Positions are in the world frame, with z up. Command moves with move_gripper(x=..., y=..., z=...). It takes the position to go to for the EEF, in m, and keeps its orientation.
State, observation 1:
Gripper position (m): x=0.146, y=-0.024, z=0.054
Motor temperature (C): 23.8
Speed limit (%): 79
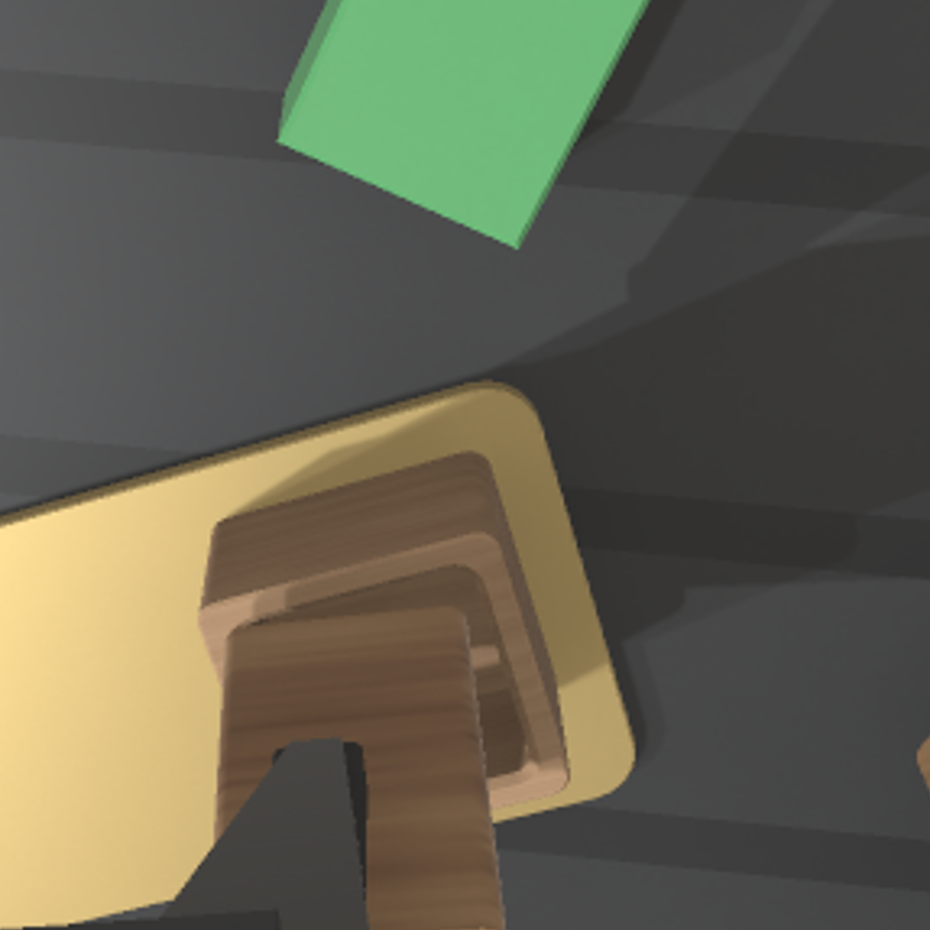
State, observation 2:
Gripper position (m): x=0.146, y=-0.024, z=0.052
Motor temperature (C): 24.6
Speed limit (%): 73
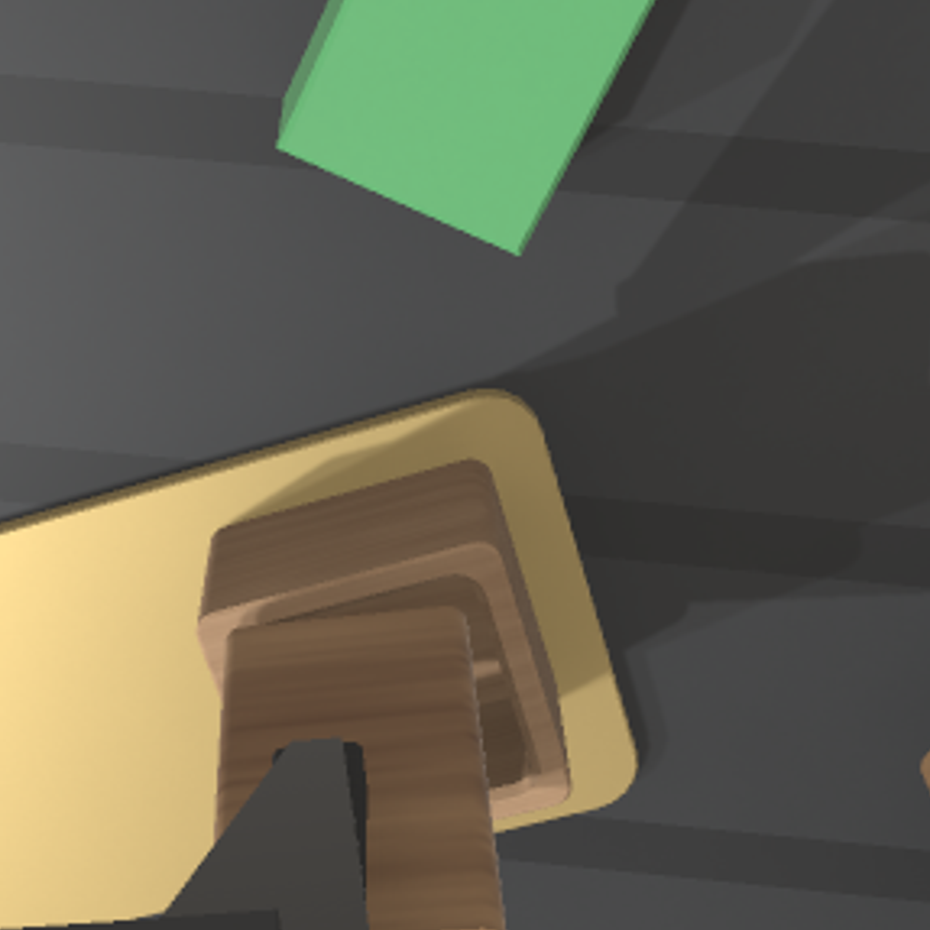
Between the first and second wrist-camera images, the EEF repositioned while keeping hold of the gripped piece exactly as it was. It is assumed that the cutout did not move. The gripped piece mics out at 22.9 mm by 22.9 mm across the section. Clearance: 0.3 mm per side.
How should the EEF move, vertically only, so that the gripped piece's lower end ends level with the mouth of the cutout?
move_gripper(x=0.146, y=-0.024, z=0.051)
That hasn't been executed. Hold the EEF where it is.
move_gripper(x=0.146, y=-0.024, z=0.052)
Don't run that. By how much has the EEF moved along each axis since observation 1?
x=0.000, y=0.000, z=-0.002
